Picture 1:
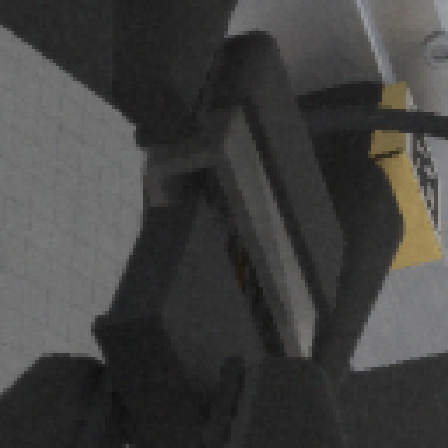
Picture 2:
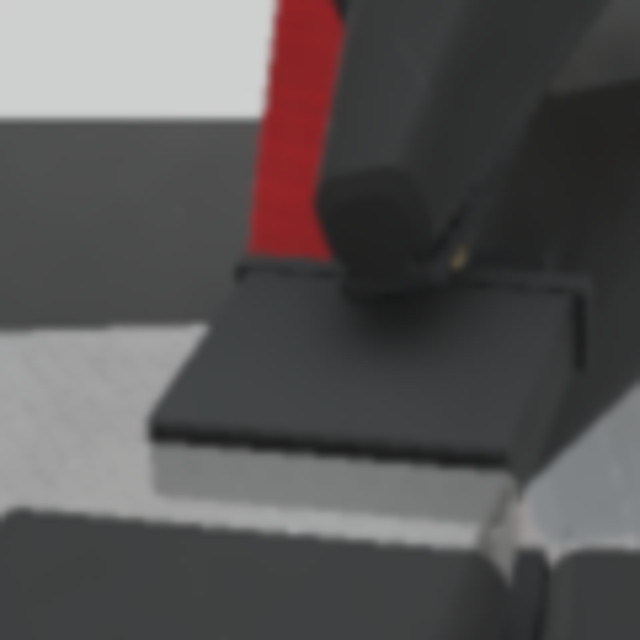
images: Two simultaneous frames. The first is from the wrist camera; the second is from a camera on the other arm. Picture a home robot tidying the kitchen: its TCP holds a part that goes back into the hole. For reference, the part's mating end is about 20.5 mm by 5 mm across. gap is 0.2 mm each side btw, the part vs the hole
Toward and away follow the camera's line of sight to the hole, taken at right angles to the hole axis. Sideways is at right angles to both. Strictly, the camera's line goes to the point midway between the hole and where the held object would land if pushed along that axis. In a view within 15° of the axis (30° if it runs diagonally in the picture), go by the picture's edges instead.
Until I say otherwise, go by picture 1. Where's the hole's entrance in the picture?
[225, 273]
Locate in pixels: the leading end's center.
[217, 301]
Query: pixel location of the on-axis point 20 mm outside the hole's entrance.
[189, 398]
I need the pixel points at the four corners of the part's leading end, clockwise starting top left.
[150, 206], [204, 192], [281, 390], [229, 402]
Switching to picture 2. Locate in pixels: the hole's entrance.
[300, 522]
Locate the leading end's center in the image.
[324, 476]
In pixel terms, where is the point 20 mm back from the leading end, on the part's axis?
[413, 311]
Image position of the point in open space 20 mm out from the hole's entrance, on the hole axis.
[394, 347]
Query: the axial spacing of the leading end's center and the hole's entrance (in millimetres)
4.8 mm
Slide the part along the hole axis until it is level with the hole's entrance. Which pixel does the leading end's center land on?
[299, 522]
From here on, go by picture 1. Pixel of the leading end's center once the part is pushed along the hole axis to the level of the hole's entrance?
[225, 274]
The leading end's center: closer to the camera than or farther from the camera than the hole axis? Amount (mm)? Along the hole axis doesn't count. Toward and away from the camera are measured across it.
farther, 0.1 mm
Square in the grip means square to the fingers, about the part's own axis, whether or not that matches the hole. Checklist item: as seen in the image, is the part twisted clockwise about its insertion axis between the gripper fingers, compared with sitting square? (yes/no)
No
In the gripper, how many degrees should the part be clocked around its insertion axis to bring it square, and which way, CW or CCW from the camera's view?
15° CW
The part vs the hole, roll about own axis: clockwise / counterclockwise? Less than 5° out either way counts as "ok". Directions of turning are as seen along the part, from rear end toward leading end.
ok
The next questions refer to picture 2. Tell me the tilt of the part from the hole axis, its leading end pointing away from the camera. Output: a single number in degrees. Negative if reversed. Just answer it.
0
